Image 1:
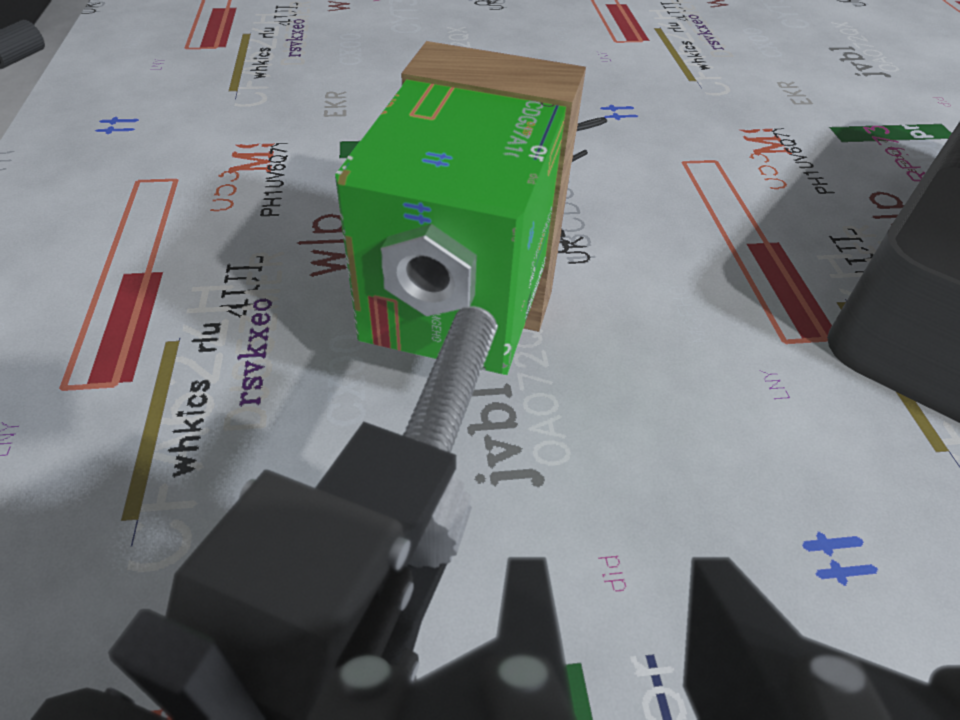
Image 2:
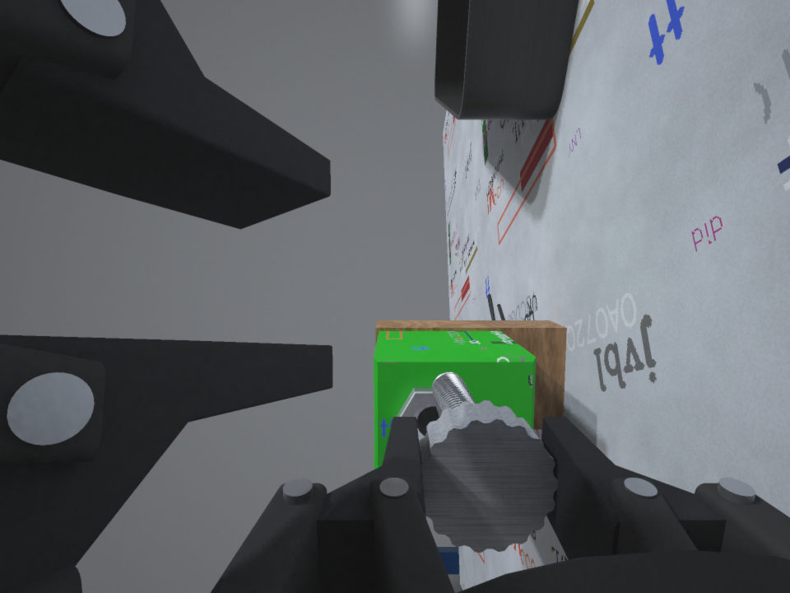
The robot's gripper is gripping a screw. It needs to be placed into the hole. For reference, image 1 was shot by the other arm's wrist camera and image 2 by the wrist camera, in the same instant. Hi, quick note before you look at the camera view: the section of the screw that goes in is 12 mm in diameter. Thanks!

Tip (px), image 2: (448, 387)
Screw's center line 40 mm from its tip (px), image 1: (429, 438)
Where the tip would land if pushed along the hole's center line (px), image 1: (483, 303)
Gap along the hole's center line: 7.5 mm
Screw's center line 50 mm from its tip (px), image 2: (474, 453)
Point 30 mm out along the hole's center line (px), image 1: (386, 356)
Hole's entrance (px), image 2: (433, 424)

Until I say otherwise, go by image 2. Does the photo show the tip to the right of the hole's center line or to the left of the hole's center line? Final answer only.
Right

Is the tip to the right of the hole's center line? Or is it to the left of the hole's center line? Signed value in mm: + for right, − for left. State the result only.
9.0
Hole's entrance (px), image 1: (425, 279)
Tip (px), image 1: (476, 321)
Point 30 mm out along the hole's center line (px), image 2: (442, 463)

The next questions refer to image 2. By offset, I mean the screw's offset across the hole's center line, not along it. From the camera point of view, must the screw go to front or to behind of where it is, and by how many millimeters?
To behind, 14.7 mm

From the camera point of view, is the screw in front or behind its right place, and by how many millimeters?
In front, 14.7 mm
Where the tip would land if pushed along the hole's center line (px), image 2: (445, 381)
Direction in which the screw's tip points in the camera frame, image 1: [0.27, -0.71, 0.65]
